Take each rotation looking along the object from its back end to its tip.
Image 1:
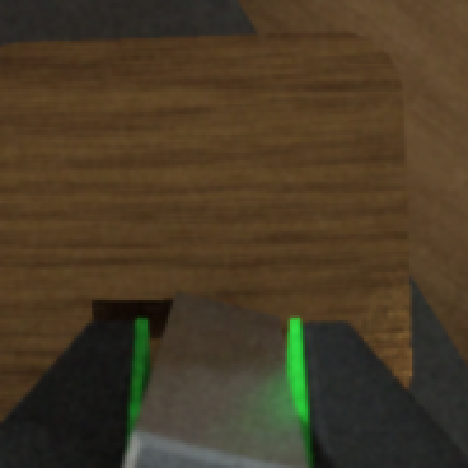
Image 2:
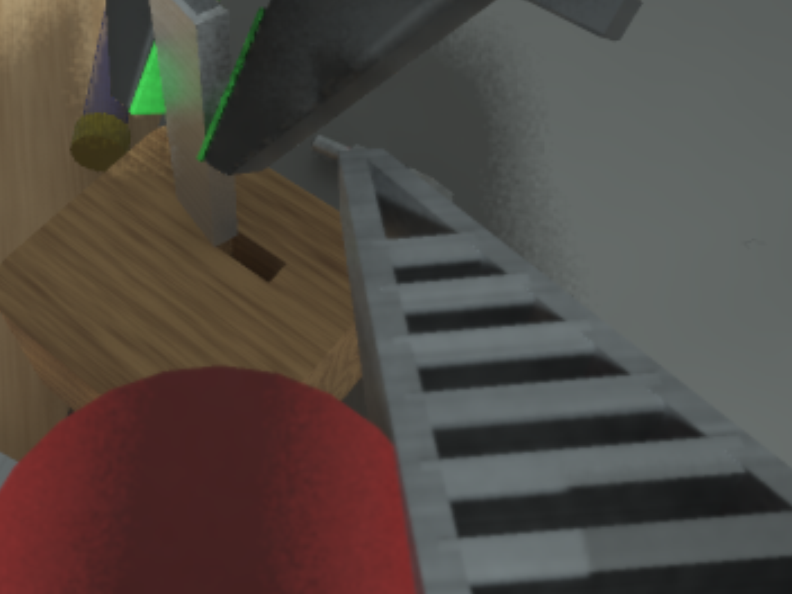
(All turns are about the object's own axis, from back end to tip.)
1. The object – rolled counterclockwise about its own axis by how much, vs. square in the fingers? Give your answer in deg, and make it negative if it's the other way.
-15

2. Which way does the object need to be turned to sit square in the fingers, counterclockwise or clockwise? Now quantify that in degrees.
Counterclockwise, 15 degrees
